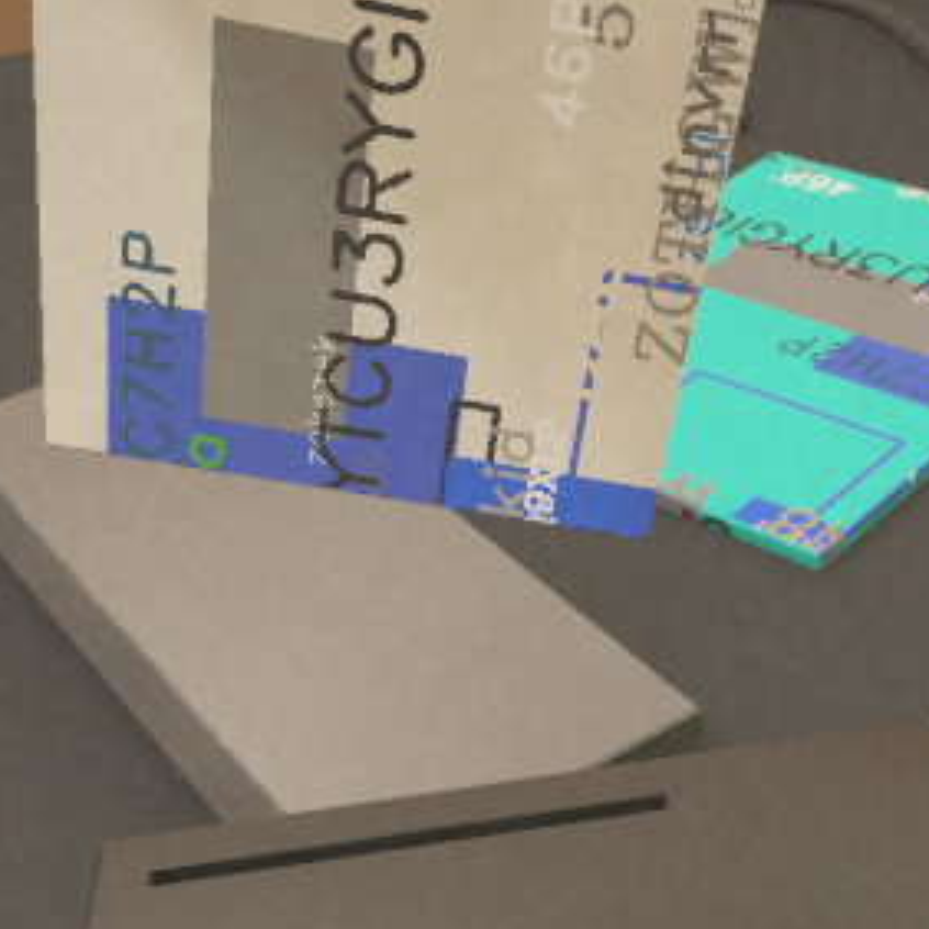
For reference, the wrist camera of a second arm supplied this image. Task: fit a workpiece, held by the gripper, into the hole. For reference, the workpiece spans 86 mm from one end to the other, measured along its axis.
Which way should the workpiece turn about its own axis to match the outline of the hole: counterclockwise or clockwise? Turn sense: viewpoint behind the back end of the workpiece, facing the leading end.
Counterclockwise
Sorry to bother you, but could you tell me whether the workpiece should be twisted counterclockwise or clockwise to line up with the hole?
Counterclockwise
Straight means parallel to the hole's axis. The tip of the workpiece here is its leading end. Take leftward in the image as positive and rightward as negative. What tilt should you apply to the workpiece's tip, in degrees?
-16°
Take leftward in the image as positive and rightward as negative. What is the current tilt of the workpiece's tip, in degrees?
16°
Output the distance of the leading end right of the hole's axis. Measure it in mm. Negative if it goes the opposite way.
1.7
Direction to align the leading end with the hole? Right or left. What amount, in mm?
Left, 1.7 mm
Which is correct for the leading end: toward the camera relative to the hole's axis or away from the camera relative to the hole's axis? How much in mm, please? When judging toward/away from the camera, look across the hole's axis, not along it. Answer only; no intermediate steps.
Toward, 0.5 mm
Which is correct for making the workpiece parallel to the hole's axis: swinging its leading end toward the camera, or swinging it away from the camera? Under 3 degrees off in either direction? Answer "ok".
ok
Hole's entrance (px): [410, 838]
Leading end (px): [356, 492]
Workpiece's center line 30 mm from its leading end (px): [391, 126]
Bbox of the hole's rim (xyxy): [149, 792, 668, 885]
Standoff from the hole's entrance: 39.0 mm
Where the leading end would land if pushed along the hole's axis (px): [426, 837]
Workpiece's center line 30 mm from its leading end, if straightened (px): [282, 125]
